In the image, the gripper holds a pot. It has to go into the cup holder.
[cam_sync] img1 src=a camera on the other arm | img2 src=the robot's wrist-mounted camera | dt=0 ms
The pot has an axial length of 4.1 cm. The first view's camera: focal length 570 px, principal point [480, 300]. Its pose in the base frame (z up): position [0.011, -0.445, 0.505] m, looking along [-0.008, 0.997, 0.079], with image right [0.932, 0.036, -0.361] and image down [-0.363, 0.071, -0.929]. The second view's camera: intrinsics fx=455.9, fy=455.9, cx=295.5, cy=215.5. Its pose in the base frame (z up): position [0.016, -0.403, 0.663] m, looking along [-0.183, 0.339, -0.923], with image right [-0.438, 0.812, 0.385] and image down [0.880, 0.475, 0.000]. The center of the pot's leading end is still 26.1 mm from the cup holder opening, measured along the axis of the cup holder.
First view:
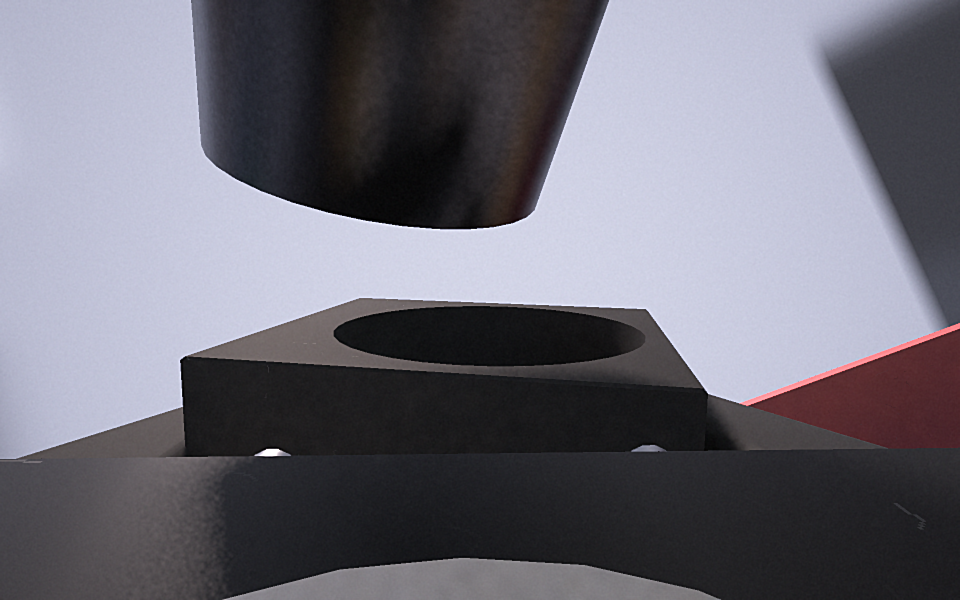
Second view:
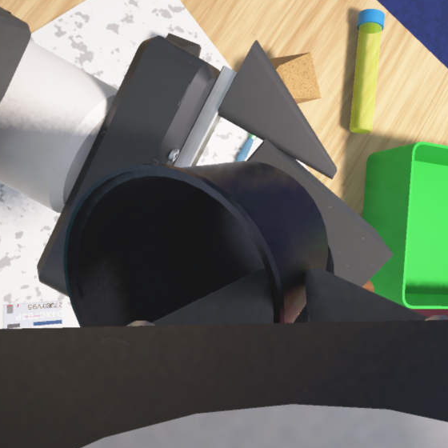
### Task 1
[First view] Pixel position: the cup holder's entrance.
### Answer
[489, 328]
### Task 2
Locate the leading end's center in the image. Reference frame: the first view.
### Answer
[380, 163]
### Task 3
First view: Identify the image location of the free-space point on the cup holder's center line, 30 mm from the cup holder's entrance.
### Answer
[492, 147]
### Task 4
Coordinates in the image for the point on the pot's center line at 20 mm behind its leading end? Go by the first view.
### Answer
[403, 12]
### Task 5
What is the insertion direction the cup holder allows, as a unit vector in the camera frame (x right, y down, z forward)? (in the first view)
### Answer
[-0.01, 0.99, 0.14]
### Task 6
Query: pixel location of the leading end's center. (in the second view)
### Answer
[252, 240]
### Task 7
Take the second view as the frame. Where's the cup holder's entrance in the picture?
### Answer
[262, 273]
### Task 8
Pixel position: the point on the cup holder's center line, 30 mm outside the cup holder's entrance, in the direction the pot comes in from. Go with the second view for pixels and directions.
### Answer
[256, 309]
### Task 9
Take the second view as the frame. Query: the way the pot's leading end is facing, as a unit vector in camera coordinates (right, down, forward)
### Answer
[0.37, -0.22, 0.90]
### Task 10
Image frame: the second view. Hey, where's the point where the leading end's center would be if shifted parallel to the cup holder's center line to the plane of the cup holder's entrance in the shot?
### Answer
[257, 219]
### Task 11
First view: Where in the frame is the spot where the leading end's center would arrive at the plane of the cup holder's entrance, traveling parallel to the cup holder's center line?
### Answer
[382, 340]
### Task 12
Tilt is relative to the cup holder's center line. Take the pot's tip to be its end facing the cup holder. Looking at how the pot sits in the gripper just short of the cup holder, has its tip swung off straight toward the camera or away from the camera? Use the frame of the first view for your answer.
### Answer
Its tip has swung 20° away from the camera.
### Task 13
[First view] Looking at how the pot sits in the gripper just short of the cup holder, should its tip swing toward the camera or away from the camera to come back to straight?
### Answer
Its tip should swing 20° toward the camera.
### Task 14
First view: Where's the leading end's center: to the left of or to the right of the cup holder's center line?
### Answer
left
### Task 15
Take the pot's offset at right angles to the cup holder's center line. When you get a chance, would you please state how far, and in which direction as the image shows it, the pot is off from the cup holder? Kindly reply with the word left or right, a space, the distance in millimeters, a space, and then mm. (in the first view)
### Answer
left 17 mm
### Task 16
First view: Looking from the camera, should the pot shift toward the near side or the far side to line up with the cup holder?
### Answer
Far side
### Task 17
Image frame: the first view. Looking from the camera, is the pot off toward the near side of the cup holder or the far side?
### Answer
Near side
